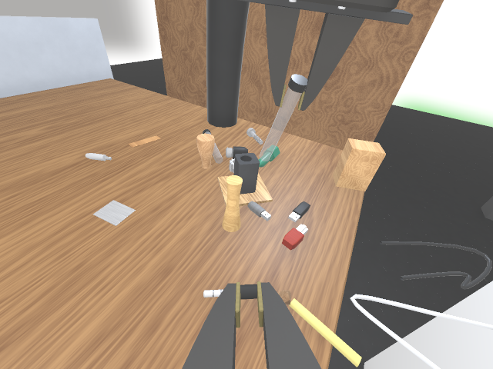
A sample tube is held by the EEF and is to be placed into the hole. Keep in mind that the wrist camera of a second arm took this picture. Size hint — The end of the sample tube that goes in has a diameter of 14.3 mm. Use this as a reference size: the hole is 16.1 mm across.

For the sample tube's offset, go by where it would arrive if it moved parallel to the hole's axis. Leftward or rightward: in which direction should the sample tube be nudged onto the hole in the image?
Leftward
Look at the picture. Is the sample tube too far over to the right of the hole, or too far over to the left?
right
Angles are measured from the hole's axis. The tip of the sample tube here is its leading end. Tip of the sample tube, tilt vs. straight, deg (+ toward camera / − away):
-16°
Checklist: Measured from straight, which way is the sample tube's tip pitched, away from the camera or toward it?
The tip is pitched 16° away from the camera.
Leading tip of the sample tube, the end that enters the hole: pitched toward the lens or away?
Away
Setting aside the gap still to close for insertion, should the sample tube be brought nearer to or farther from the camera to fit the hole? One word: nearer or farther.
farther
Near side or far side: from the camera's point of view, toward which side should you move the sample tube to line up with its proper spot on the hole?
Far side
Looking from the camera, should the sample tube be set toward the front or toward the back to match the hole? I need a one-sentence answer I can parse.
It should be set toward the back.
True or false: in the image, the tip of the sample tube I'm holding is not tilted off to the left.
False
